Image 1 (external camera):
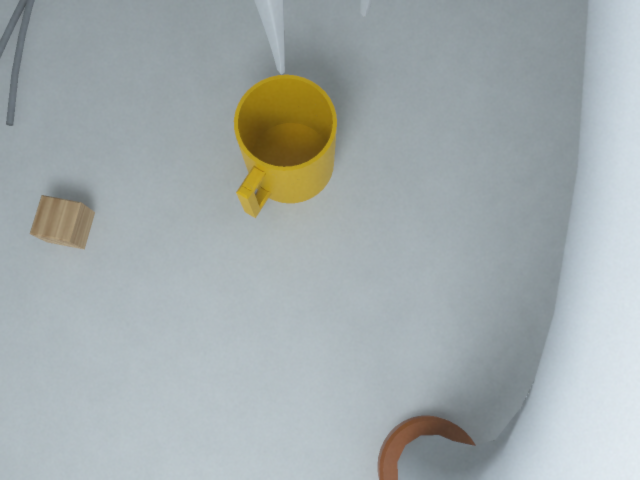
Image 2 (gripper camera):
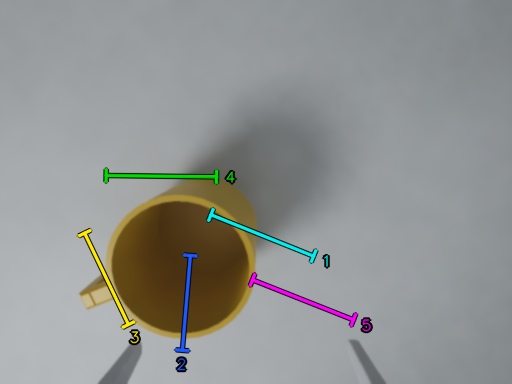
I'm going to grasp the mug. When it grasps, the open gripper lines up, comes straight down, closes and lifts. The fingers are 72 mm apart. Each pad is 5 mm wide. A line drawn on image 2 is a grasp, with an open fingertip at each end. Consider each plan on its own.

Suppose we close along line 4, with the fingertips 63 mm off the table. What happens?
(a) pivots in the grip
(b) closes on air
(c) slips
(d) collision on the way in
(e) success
b

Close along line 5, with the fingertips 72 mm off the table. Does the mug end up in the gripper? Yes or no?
No
